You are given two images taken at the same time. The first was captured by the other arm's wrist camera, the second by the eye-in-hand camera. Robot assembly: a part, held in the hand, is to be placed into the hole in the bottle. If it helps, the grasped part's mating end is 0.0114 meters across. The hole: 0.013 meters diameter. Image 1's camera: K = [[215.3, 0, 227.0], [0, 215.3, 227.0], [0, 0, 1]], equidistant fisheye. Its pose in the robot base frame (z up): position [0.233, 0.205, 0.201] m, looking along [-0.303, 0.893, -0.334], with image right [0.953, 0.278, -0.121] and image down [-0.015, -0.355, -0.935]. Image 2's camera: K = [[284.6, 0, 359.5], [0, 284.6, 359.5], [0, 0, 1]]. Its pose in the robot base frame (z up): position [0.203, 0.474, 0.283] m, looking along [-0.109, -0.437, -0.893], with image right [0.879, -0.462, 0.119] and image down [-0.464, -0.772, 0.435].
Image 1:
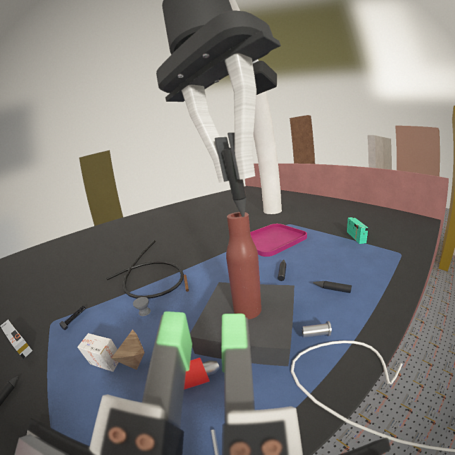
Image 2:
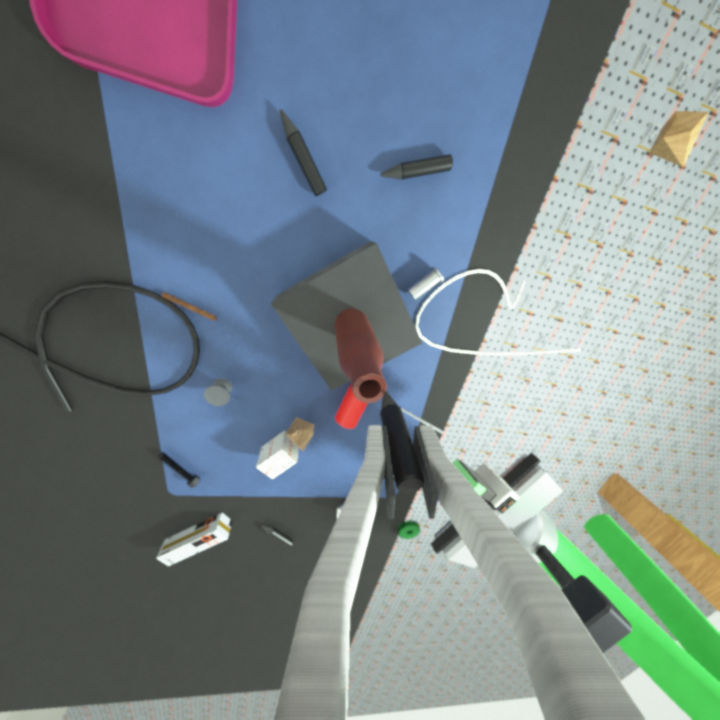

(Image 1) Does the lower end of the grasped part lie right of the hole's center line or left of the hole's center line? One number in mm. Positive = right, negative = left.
+4.9
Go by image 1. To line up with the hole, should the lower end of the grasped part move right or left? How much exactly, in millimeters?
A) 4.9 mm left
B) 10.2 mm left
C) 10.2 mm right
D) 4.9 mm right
A
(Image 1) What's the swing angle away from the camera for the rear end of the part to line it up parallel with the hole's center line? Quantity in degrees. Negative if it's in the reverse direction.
+3.5
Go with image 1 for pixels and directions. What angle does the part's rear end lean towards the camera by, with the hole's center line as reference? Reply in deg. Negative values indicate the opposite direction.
+3.5
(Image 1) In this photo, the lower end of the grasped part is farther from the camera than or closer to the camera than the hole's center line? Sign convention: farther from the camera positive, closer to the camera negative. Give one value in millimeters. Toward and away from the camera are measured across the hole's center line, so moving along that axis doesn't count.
-8.3
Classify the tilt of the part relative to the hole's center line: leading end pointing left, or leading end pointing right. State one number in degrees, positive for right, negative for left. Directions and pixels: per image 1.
+5.1
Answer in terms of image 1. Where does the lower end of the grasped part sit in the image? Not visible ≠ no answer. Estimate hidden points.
(243, 216)
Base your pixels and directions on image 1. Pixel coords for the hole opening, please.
(237, 215)
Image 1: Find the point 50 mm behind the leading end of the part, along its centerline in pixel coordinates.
(231, 159)
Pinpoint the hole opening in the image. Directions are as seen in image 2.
(369, 389)
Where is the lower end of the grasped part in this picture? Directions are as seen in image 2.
(385, 392)
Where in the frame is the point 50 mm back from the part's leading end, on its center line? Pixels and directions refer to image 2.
(405, 465)
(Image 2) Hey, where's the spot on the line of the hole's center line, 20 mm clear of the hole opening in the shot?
(375, 409)
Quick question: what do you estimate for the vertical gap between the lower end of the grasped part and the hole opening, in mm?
0.7 mm
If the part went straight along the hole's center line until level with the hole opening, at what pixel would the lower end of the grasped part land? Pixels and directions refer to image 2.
(385, 392)
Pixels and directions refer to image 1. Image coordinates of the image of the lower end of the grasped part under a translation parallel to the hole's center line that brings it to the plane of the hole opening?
(243, 217)
